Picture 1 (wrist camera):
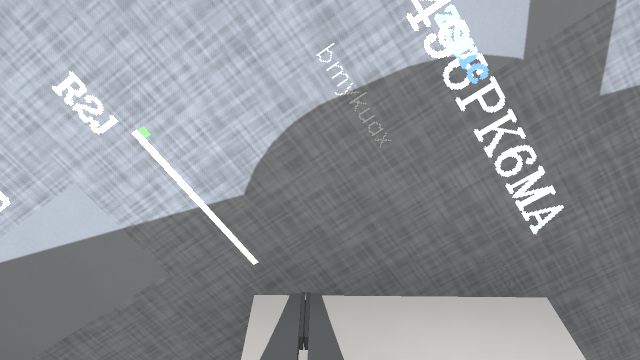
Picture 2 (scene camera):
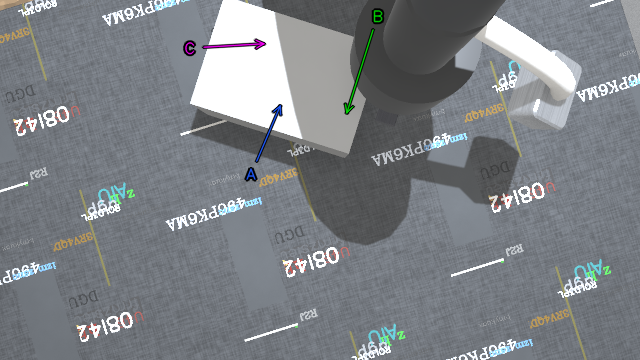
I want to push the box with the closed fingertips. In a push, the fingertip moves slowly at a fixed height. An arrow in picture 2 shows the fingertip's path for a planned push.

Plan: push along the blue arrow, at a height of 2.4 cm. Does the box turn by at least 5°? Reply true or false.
false
